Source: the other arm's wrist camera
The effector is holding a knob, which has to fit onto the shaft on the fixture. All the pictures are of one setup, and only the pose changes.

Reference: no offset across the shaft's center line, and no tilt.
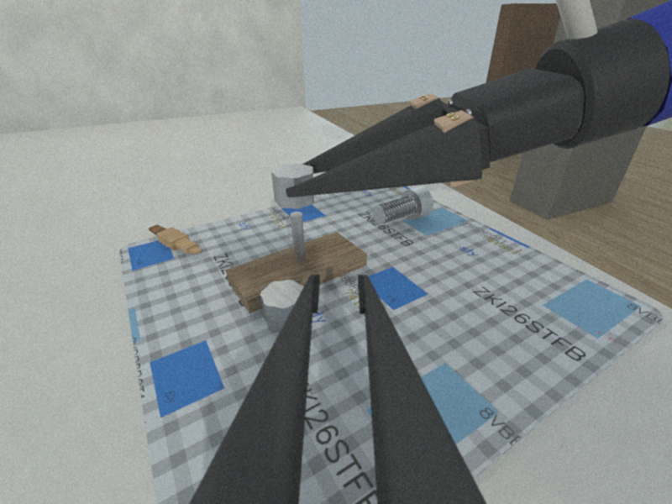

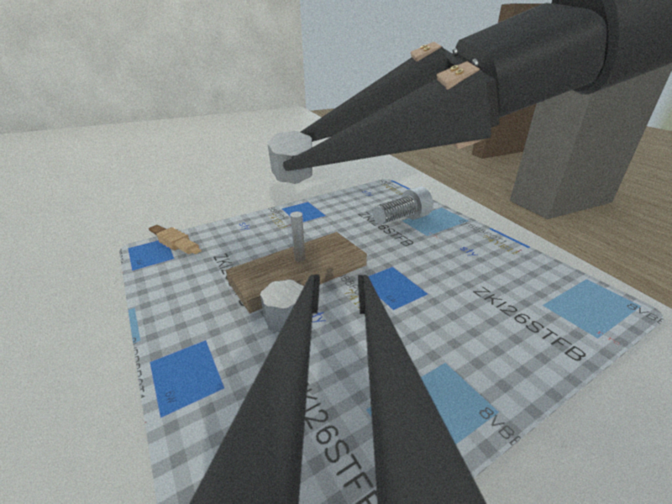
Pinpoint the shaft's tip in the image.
[296, 214]
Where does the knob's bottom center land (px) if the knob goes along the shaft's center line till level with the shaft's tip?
[296, 212]
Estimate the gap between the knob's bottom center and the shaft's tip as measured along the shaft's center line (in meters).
0.0322 m

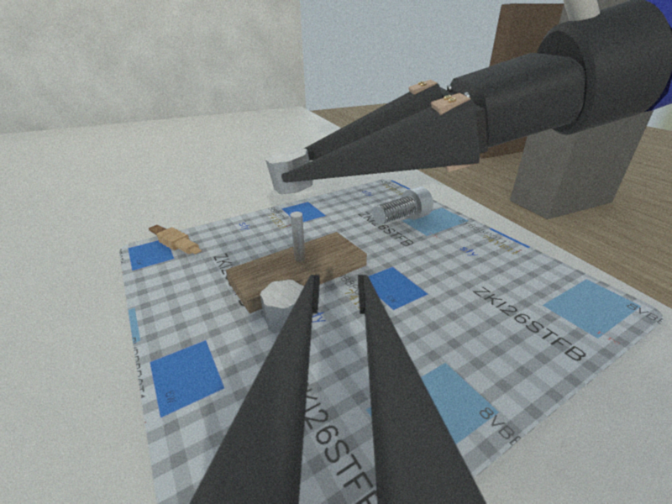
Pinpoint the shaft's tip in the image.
[296, 214]
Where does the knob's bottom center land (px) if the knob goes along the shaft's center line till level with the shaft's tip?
[296, 212]
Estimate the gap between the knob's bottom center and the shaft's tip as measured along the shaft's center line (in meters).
0.0213 m

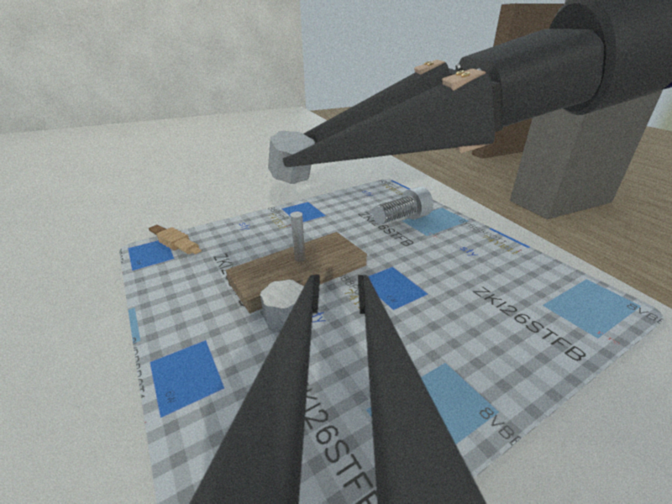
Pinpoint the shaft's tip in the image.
[296, 214]
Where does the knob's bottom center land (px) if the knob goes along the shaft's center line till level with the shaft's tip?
[293, 214]
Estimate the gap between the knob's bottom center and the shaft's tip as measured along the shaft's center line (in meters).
0.0332 m

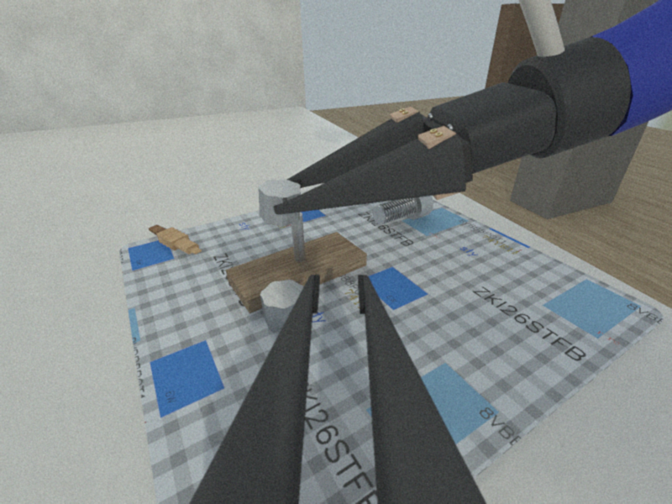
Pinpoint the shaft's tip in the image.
[296, 214]
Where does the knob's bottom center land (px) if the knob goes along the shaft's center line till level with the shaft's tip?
[280, 218]
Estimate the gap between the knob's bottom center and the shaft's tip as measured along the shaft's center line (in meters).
0.0018 m

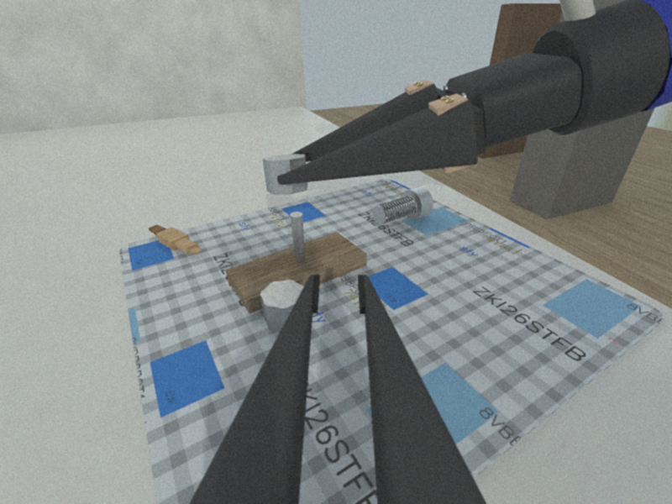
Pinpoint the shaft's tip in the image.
[296, 214]
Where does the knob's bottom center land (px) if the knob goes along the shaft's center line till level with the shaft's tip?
[290, 216]
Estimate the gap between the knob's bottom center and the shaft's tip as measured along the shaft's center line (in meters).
0.0208 m

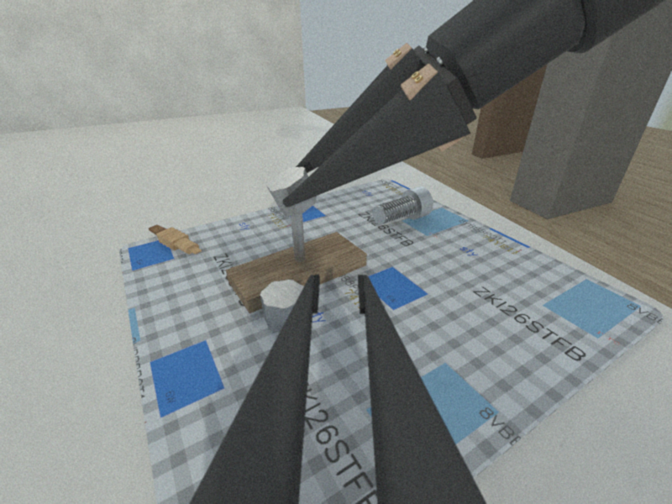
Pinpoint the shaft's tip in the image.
[296, 214]
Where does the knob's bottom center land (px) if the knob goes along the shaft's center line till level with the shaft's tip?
[300, 214]
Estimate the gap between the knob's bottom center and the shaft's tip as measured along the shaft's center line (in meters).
0.0083 m
